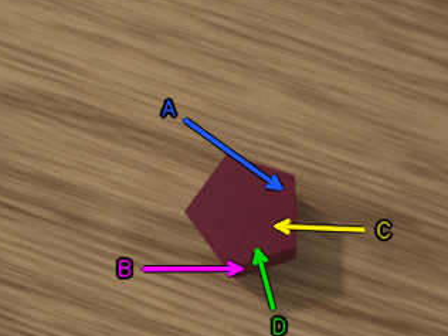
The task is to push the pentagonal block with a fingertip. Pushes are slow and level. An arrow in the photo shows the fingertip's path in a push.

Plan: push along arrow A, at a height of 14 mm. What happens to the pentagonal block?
It slides, and turns clockwise by about 50° (seen from above).
